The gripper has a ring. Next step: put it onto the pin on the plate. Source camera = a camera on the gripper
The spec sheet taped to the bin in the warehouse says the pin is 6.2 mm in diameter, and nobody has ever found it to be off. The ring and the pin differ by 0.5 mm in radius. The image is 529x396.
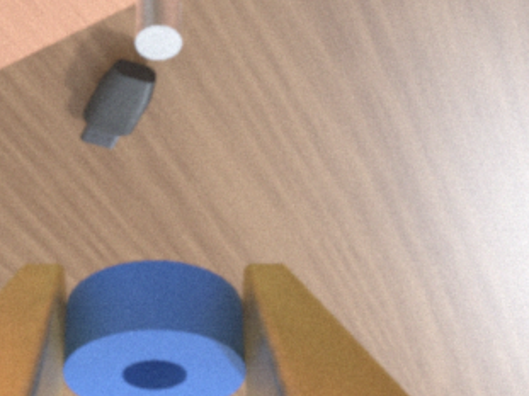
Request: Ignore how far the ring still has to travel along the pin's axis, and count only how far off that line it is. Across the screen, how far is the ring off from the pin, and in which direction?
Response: 0.7 mm to the left

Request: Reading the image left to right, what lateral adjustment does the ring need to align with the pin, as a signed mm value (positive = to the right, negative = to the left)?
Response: +0.7 mm

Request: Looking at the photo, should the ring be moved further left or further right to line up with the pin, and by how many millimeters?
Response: Further right, 0.7 mm
